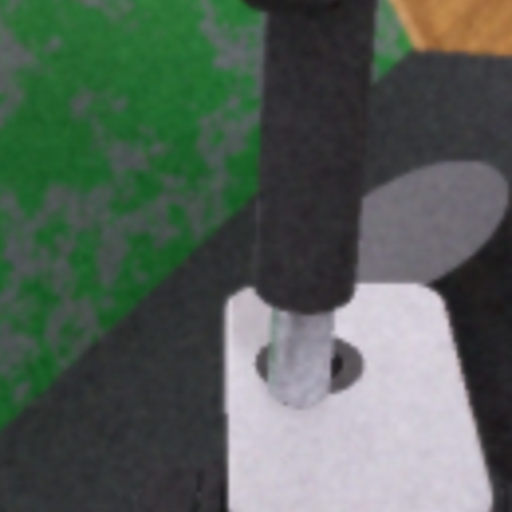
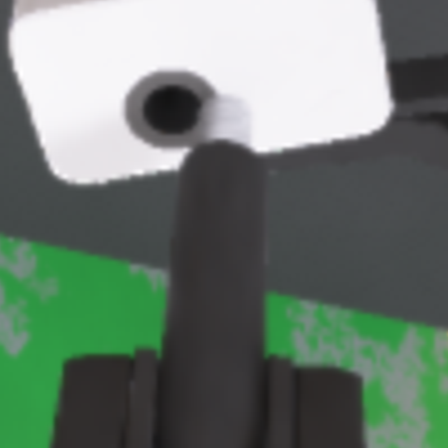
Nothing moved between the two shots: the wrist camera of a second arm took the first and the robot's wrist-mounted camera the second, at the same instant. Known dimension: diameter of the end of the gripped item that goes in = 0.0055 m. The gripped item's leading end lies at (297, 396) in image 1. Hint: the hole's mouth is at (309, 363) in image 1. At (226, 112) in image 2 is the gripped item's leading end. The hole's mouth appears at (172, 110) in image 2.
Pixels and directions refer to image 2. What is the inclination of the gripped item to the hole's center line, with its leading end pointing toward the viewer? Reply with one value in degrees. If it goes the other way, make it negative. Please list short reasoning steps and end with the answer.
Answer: Leading end at (226, 112)
30 mm back along its center line: (216, 308)
If it were straight, that would be at (227, 316)
The difference has a component of 8.0 px toward the viewer
At about 8.83 px/mm, that's 8.0 / 8.83 = 0.9 mm
Its rear end leans asin(0.9 / 30) = 2° that way, so its leading end points away from the viewer
Answer: -2
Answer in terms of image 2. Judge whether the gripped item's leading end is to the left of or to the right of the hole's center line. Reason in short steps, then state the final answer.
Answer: Leading end at (226, 112), hole at (172, 110)
Gap along the axis ≈ 0.2 mm
Pushed straight in, it lands at (226, 111)
Its miss has a component of 53.5 px to the right
Scale that way ≈ 9.93 px/mm
Offset = 53.5 / 9.93 = 5.4 mm
Answer: right
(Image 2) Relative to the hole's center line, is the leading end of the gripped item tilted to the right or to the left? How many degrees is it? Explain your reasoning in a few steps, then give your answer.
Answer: Leading end at (226, 112)
30 mm back along its center line: (216, 308)
If it were straight, that would be at (227, 316)
The difference has a component of 12.1 px to the left
At about 11.74 px/mm, that's 12.1 / 11.74 = 1.0 mm
Its rear end leans asin(1.0 / 30) = 2° that way, so its leading end points to the right
Answer: 2° right
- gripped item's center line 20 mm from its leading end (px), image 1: (310, 192)
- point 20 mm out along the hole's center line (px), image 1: (314, 169)
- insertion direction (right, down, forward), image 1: [-0.03, 0.90, 0.44]
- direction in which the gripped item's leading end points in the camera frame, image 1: [-0.06, 0.91, 0.41]
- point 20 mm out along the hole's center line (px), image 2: (167, 237)
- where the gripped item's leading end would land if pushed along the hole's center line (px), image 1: (297, 398)
